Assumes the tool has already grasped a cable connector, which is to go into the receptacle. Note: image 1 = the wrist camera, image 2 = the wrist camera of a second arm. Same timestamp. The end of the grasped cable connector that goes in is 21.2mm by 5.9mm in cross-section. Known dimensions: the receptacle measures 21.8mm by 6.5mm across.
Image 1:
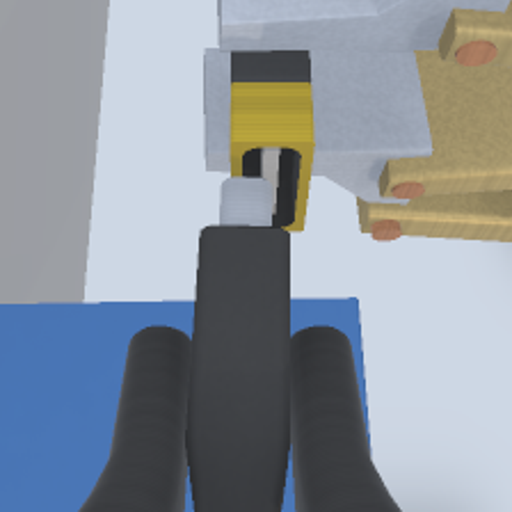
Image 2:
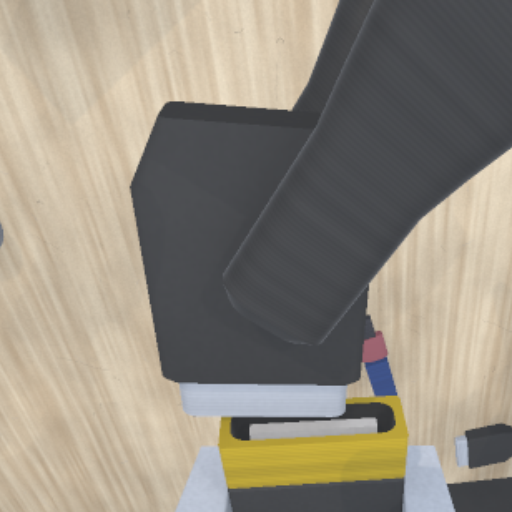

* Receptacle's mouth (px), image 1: (269,190)
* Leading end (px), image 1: (246,220)
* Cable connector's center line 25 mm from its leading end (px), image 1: (238,446)
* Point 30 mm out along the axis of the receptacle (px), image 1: (276,483)
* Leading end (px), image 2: (265,404)
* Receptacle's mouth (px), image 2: (313,420)
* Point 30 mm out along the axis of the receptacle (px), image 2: (298,180)
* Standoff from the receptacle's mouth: 0.10 cm
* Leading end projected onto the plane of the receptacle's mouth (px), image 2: (266,410)
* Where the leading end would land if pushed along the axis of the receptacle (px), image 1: (246,212)
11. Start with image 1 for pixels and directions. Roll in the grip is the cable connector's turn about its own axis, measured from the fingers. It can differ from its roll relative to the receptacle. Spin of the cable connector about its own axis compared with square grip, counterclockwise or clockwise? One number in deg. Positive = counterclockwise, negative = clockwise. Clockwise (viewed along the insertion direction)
0
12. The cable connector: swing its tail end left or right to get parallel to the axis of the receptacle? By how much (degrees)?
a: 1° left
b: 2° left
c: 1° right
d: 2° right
d
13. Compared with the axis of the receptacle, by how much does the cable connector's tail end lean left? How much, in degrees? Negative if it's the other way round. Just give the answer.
2
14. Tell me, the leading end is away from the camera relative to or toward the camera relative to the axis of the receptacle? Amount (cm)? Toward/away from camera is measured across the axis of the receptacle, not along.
Away, 0.62 cm
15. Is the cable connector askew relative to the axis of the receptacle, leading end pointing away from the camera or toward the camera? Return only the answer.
Away
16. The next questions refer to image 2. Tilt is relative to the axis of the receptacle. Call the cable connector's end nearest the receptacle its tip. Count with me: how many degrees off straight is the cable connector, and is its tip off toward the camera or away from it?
2 degrees, toward the camera.
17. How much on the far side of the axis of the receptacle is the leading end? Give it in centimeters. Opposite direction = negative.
0.30
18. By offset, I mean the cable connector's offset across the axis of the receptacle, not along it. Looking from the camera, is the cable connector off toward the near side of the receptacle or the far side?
Far side
